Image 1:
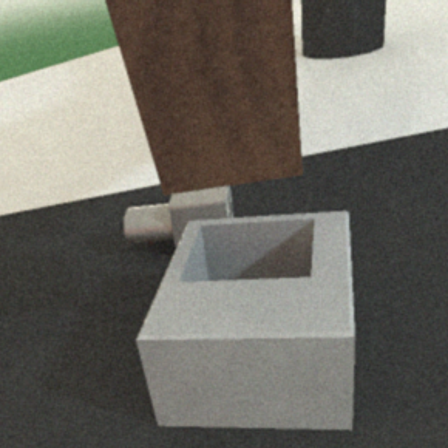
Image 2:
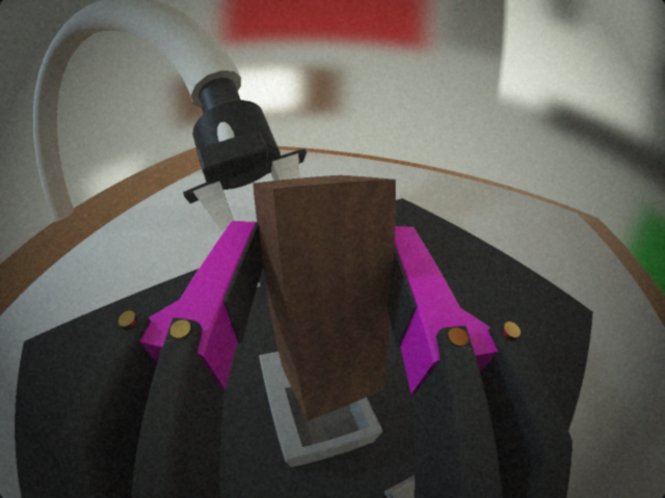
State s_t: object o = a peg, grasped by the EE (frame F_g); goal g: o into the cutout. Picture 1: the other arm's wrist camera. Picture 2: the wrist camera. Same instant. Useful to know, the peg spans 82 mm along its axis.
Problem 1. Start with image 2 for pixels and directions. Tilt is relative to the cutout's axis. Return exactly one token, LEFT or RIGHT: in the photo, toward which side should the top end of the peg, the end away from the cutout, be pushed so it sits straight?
RIGHT
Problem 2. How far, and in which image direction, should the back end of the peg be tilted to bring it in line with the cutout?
6° to the right
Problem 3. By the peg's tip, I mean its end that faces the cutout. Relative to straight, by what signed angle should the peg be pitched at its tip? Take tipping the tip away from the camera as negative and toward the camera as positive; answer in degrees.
-16°
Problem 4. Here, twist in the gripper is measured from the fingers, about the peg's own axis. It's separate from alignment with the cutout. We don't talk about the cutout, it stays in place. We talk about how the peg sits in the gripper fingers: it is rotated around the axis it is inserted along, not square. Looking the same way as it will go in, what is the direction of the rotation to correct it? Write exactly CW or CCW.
CW
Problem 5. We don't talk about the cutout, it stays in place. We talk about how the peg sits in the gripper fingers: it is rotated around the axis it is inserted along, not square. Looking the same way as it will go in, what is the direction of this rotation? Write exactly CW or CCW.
CCW
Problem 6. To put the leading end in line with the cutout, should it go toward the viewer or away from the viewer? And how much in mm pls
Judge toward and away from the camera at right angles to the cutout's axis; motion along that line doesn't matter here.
3 mm toward
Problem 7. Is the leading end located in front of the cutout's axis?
no
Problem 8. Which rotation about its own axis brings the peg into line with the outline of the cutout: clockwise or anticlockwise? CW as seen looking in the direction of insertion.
clockwise
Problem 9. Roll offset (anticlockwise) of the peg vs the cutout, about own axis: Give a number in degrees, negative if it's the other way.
6
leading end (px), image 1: (231, 143)
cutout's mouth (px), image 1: (250, 248)
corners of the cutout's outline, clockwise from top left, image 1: (200, 225), (314, 218), (311, 277), (178, 282)
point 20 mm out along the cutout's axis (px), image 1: (243, 181)
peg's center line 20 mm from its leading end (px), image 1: (218, 66)
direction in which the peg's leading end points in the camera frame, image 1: [0.20, 0.56, 0.80]
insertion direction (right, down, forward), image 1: [0.14, 0.78, 0.61]
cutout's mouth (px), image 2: (325, 408)
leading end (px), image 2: (329, 379)
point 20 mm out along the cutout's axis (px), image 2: (326, 394)
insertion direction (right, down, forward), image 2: [-0.05, 0.82, 0.58]
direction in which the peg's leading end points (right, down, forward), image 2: [0.04, 0.94, 0.33]
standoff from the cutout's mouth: 31 mm
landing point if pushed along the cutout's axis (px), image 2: (327, 402)
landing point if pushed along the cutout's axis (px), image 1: (242, 253)
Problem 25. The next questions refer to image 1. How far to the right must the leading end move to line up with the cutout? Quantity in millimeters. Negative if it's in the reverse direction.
2
